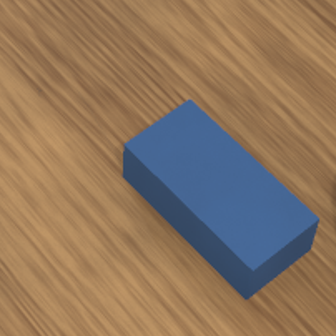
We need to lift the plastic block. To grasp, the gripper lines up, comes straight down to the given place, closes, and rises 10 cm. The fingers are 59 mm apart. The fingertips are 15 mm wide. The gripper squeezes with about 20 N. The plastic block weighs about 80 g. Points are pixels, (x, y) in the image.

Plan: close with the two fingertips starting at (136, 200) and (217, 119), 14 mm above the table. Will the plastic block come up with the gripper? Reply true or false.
true
